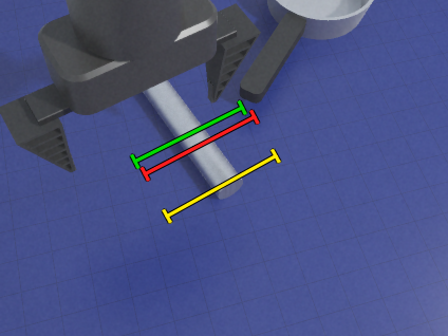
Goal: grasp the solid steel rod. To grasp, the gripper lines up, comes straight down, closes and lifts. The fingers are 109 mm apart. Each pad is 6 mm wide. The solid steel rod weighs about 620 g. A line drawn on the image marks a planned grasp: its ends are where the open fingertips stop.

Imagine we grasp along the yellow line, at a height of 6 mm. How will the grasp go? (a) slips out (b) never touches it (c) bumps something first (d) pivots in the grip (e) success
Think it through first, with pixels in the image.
Open fingertips: [167, 216] and [275, 155]
Way in: clear.
The fingers overlap it by 19 mm from their tips.
Width at the pads: 24 mm
Once gripped, the pads press on it head-on.
Weight: about 620 g
Center of mass: [179, 119], 73 mm horizontally from the middle of where it's gripped
That's more twist than the pads can resist.
Answer: d
